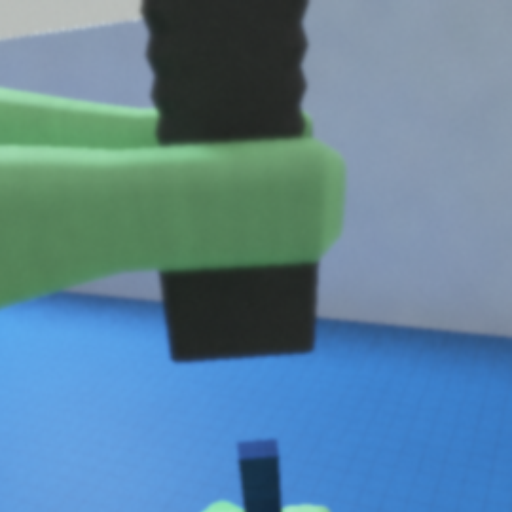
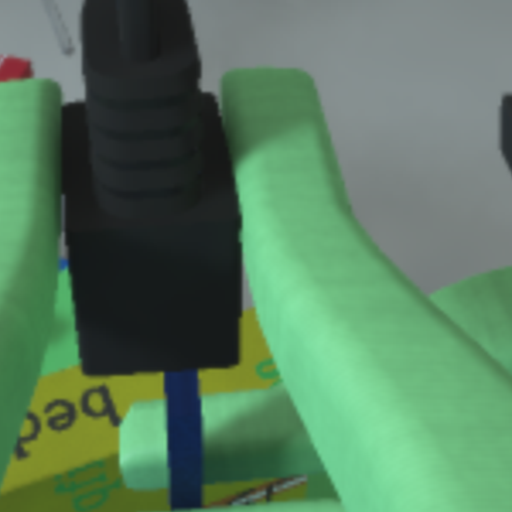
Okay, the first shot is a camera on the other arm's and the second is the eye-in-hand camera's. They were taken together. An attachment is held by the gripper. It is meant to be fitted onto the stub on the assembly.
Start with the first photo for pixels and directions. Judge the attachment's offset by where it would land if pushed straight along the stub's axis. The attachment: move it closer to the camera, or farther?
Closer
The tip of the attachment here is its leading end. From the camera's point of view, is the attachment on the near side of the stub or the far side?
The far side.
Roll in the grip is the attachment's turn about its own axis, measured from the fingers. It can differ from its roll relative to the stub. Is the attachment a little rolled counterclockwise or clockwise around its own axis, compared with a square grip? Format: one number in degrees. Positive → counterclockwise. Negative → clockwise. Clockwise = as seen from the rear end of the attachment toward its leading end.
3
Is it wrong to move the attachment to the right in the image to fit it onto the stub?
No
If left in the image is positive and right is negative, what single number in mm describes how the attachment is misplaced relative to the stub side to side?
+1.0 mm
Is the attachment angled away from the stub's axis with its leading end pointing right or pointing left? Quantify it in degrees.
3° left
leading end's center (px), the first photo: (238, 330)
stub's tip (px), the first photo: (257, 448)
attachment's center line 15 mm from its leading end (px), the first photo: (232, 191)
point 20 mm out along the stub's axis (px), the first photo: (245, 303)
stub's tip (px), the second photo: (182, 391)
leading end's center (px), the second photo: (153, 301)
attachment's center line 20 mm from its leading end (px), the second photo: (143, 134)
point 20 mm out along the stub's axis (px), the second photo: (178, 259)
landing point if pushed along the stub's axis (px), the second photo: (158, 401)
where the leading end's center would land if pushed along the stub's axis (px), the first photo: (249, 437)
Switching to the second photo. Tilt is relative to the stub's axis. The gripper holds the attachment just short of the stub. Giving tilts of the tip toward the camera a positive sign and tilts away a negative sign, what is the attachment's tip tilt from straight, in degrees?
+3°
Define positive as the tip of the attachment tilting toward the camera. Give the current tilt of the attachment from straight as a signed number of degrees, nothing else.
3
